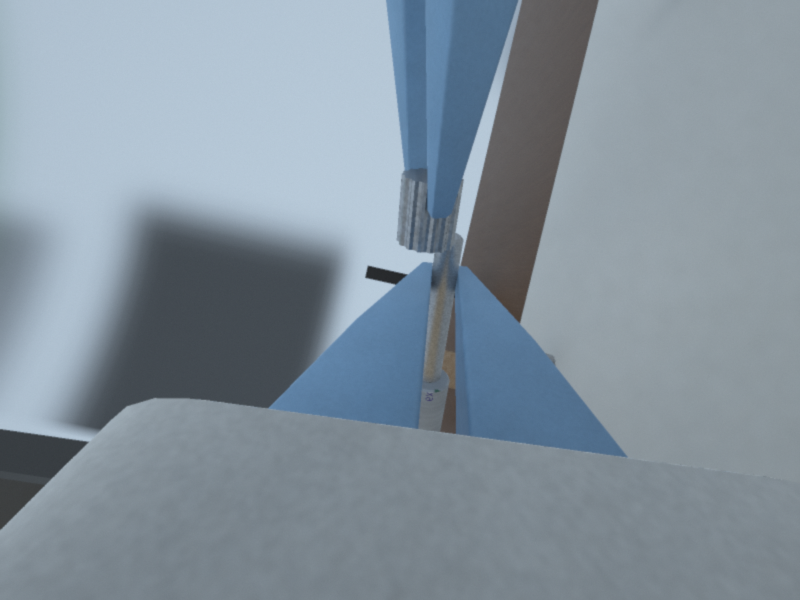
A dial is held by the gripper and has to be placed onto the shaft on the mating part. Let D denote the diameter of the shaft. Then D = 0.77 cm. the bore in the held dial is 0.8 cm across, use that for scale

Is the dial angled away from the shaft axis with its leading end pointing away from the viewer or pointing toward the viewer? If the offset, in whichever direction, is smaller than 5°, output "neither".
neither

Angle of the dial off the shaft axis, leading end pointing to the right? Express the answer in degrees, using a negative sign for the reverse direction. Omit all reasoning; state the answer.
0

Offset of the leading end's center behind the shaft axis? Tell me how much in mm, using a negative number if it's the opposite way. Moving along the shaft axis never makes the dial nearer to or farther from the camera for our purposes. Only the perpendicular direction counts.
-9.5

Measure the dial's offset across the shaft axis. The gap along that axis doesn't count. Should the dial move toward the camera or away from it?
away
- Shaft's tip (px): (450, 235)
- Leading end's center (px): (425, 241)
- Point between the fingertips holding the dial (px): (426, 204)
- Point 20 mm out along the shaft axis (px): (461, 162)
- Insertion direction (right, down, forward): [-0.08, 0.85, 0.52]
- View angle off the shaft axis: 69°
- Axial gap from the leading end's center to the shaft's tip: 1.3 mm
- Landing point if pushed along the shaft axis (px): (424, 245)
